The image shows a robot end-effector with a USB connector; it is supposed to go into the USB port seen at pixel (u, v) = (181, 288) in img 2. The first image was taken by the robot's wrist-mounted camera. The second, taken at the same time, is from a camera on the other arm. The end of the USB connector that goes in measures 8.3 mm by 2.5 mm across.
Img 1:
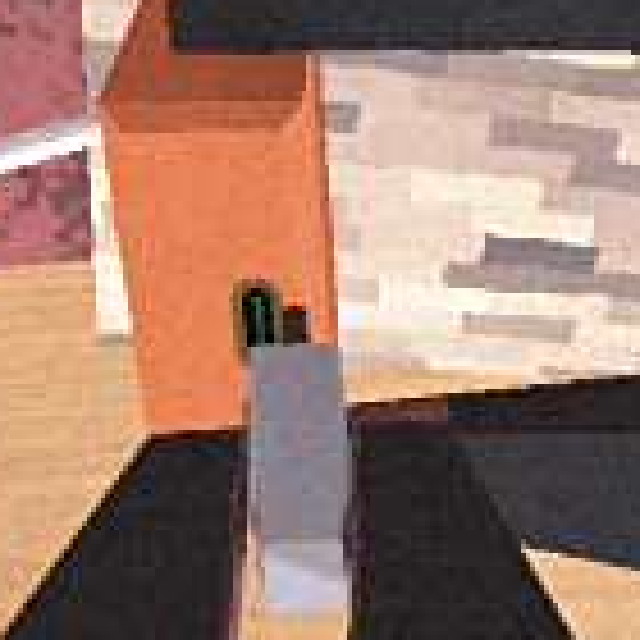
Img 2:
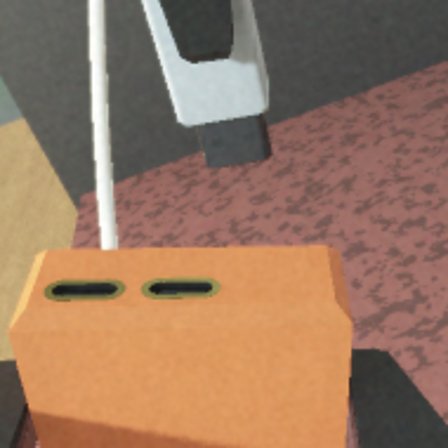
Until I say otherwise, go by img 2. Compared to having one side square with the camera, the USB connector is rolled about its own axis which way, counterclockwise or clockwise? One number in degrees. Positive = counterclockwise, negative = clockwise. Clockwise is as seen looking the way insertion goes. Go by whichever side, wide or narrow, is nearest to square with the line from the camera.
-8
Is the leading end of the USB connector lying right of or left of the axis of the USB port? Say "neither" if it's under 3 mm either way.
Right
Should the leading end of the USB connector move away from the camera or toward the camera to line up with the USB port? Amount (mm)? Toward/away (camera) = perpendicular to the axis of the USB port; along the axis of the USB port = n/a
Away, 6 mm
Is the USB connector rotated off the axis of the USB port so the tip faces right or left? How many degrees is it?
Right, 11°
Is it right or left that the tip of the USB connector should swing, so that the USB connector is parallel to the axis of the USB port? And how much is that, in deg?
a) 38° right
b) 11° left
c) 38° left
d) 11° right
b
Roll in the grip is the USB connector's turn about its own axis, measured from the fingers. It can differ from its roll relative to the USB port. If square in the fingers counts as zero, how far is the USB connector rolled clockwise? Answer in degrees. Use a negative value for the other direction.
+2
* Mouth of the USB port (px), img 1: [259, 325]
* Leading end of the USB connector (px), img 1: [296, 338]
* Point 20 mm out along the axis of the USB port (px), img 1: [249, 418]
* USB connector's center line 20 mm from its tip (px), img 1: [301, 485]
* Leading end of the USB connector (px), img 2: [240, 161]
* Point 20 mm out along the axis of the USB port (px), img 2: [167, 155]
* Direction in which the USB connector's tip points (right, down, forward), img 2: [0.14, 0.73, 0.67]
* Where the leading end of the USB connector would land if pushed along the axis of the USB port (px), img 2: [246, 307]
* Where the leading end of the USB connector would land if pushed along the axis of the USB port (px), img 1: [301, 244]
